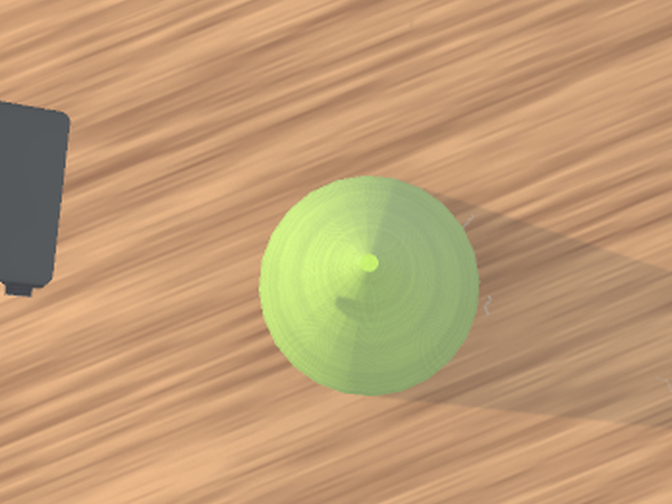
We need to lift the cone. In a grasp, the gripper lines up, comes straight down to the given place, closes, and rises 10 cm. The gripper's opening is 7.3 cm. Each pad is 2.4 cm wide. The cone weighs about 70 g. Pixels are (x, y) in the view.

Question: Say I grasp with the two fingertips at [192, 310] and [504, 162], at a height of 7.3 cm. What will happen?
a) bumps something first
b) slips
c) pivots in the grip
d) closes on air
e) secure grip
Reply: e
